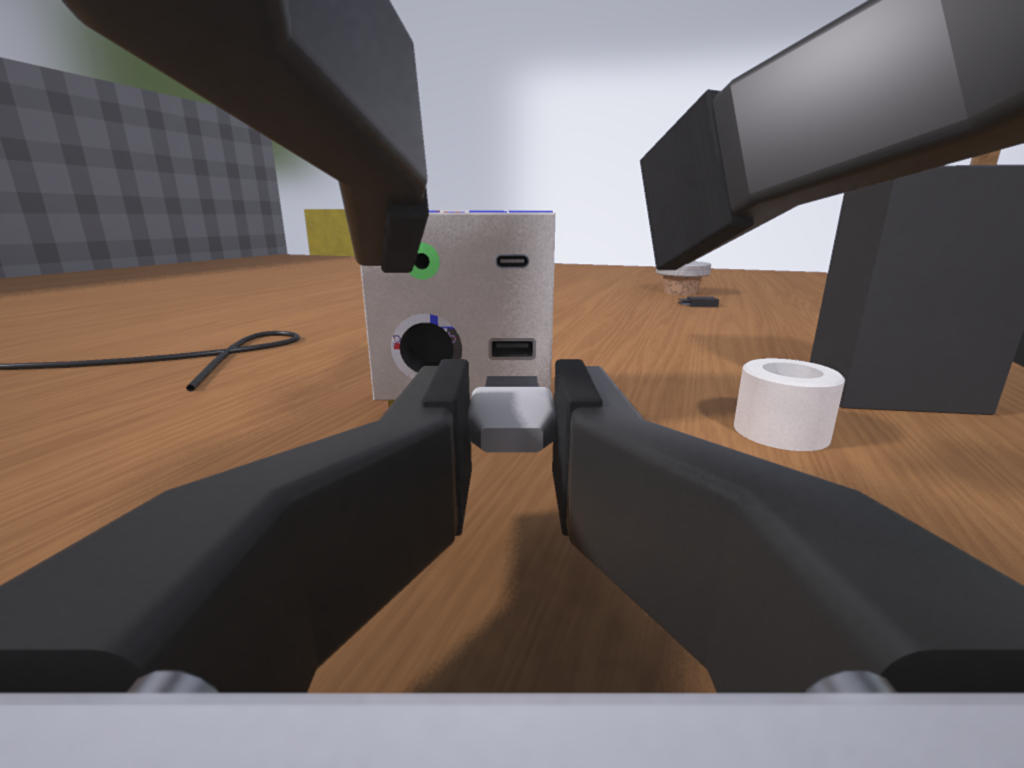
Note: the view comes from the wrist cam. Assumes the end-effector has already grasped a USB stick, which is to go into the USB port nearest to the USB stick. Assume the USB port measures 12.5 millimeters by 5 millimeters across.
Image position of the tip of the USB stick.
[512, 384]
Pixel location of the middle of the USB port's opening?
[512, 349]
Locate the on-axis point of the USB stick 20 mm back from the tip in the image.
[512, 416]
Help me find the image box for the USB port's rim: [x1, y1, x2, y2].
[491, 340, 533, 357]
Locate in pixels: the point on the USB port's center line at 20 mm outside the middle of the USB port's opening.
[512, 368]
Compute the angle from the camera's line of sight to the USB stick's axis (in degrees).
18.8
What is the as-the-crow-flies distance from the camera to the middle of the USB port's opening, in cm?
14.8 cm
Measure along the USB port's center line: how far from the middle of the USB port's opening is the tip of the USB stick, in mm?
Unclear when looking along the axis: roughly 24 to 40 mm. A look from the side would settle it.
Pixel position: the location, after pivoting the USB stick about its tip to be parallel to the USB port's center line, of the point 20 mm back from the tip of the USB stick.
[512, 416]
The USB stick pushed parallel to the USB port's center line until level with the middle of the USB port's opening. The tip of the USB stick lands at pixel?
[512, 349]
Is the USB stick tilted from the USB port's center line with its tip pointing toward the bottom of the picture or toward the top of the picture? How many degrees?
0.0°
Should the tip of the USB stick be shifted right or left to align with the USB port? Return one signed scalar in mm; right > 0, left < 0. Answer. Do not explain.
0
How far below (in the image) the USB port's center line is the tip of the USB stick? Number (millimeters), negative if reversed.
0
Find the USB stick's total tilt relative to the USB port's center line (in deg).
0.0
